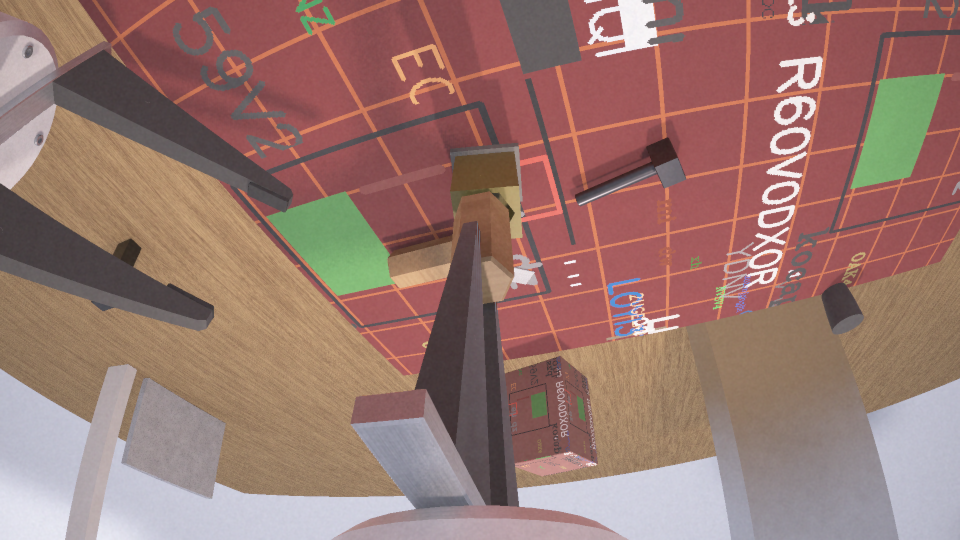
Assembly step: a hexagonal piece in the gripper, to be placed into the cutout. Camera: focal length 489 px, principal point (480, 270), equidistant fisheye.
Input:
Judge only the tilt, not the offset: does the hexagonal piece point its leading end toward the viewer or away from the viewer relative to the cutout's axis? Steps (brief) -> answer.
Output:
If it were straight, the hexagonal piece would be seen about 29° from end-on
It's seen about 31° from end-on
Its tail end leans 31 - 29 = 2° away from the viewer, so its leading end points toward the viewer
Answer: toward
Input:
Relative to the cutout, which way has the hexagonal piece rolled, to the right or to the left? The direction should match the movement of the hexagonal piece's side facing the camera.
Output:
left
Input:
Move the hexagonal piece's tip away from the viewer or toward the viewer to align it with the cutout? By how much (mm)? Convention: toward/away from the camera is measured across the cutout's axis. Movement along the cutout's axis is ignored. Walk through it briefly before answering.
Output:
Leading end at (481, 213), cutout at (487, 215)
Gap along the axis ≈ 1.9 mm
Pushed straight in, it lands at (481, 211)
Its miss has a component of 3.8 px toward the viewer
Scale that way ≈ 1.9 px/mm
Offset = 3.8 / 1.9 = 2.0 mm
Answer: 2.0 mm away
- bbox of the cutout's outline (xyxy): [461, 192, 513, 236]
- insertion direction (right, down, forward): [0.01, -0.59, 0.81]
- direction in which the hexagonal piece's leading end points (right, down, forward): [0.00, -0.62, 0.79]
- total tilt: 2°
